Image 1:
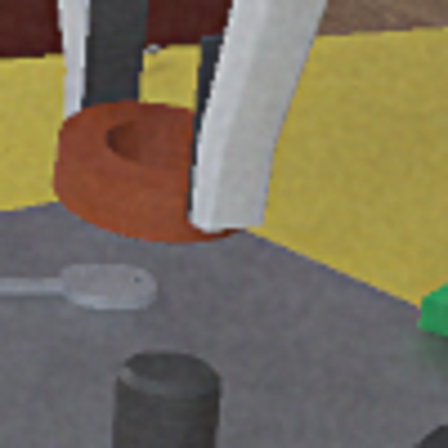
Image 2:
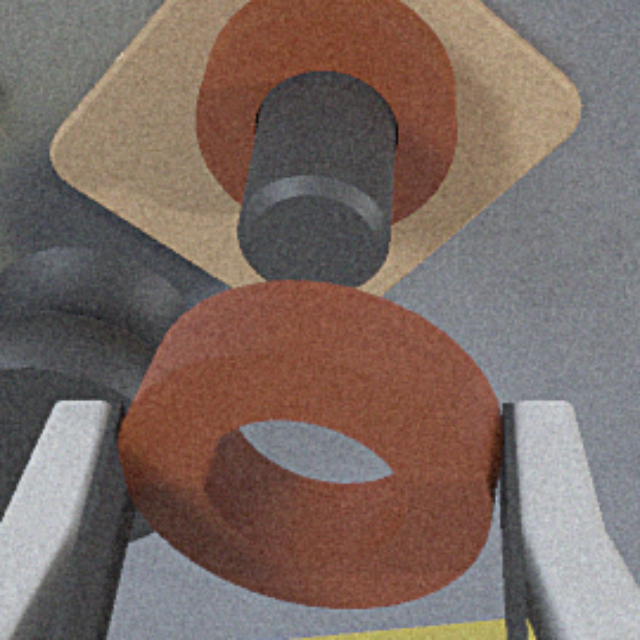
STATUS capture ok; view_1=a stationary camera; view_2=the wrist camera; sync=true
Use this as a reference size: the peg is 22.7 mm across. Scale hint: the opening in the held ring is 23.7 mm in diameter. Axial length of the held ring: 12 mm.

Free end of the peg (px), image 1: (169,367)
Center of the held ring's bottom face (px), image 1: (153,196)
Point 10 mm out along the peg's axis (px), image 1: (172,324)
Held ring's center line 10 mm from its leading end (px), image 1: (159,154)
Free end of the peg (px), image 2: (312,246)
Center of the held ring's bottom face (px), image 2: (326,417)
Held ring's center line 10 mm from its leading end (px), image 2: (307,479)
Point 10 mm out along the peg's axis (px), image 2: (307,291)
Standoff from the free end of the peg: 38.1 mm
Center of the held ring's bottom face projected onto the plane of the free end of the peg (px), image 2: (344,225)
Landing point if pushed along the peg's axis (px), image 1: (141,361)
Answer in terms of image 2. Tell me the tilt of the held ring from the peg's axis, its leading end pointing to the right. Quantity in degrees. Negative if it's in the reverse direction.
9
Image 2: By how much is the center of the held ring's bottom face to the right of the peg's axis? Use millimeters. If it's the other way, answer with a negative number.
4.2
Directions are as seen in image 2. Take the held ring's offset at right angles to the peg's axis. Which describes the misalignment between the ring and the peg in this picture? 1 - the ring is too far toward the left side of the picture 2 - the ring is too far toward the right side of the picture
2
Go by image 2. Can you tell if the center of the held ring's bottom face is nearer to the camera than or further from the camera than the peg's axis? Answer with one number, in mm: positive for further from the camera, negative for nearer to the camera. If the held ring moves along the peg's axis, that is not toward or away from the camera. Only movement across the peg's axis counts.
-4.6
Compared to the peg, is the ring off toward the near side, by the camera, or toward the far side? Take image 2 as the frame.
Toward the near side, 4.6 mm.
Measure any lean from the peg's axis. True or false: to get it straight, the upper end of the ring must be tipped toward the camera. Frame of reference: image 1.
False
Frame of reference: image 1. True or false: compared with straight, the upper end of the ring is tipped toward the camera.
True
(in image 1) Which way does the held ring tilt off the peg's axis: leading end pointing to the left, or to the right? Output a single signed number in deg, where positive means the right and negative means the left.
-4
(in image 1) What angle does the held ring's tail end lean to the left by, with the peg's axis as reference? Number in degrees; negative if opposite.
-4
